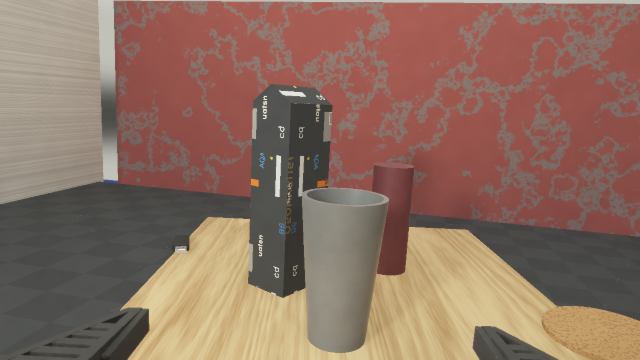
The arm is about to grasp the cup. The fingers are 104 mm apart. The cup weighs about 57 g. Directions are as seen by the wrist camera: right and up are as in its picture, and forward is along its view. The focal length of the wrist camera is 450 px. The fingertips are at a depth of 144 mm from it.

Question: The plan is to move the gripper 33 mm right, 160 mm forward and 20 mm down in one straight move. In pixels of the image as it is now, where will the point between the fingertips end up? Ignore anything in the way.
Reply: (365, 280)

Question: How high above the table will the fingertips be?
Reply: 55 mm

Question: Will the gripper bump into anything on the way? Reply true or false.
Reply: false
